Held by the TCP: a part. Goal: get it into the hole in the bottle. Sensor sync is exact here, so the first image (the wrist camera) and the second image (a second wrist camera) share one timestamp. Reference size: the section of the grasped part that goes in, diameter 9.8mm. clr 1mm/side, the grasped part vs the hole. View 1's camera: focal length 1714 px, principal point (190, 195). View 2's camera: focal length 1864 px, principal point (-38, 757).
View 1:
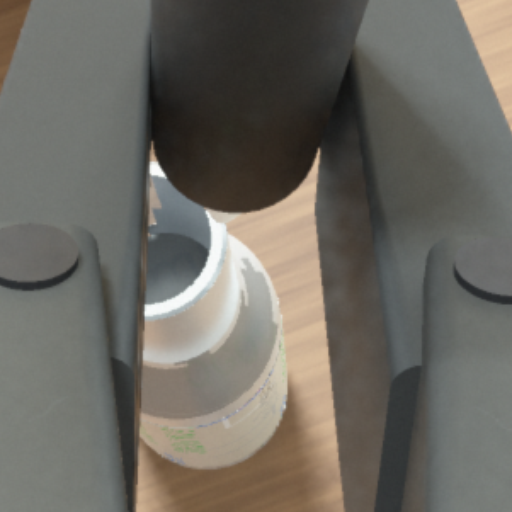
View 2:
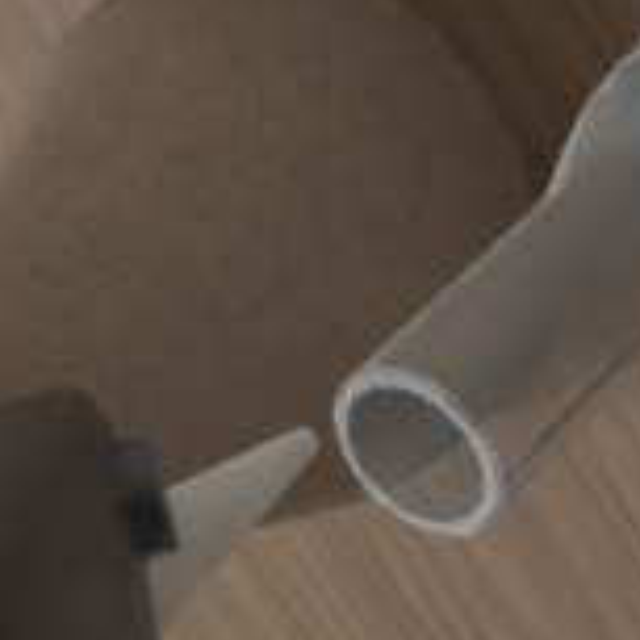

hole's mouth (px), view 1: (144, 239)
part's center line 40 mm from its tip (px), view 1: (249, 49)

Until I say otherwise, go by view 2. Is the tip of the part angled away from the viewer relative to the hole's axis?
yes

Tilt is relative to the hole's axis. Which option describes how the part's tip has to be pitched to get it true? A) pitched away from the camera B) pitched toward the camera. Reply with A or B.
B
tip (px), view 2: (307, 440)
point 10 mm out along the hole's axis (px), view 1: (133, 210)

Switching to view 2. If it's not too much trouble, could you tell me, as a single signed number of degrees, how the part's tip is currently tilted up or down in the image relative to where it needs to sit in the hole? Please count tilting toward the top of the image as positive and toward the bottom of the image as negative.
-4.0°

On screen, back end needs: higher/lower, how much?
Lower, 4.0°
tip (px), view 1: (222, 212)
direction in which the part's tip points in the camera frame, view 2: [0.72, -0.56, 0.41]
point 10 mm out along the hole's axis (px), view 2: (326, 539)
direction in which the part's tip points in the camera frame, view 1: [-0.02, 0.25, 0.97]

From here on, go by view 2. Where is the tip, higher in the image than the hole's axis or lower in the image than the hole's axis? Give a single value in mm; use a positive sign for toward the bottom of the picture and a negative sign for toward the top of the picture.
-5.8

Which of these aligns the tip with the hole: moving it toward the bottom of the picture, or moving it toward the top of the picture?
down
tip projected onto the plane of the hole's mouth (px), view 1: (227, 236)
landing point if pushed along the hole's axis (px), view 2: (384, 369)
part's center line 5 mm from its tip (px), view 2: (258, 478)

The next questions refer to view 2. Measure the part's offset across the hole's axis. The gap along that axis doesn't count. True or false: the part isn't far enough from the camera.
True

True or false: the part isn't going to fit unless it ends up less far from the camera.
False
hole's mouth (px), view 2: (413, 456)

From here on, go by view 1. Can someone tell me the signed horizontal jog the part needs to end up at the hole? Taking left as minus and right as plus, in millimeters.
-7.2 mm

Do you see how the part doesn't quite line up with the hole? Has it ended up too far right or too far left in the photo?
It's ended up too far right.
